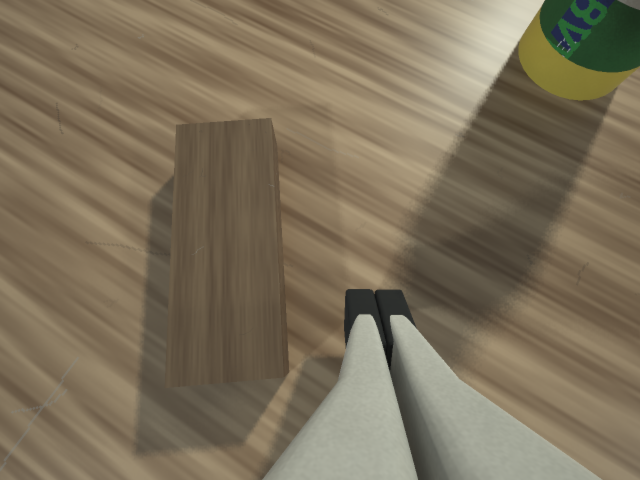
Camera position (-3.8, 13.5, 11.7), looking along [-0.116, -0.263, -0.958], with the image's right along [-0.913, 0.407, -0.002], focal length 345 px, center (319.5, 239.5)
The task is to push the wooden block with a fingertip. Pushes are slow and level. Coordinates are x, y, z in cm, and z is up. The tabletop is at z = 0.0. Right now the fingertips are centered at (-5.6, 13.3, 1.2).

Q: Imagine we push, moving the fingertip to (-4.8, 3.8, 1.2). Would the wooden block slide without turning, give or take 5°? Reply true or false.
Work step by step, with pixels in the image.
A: The push goes from (372, 309) to (237, 80).
In the image, it goes mostly up.
The center of mass is at (231, 245). Projected to the push's height, it's at (228, 242).
The push's line passes right of the center of mass.
Pushing up, right of the center of mass, turns it counterclockwise.
Answer: false

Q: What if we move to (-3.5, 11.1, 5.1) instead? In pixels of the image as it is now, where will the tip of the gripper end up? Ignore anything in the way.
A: (260, 233)
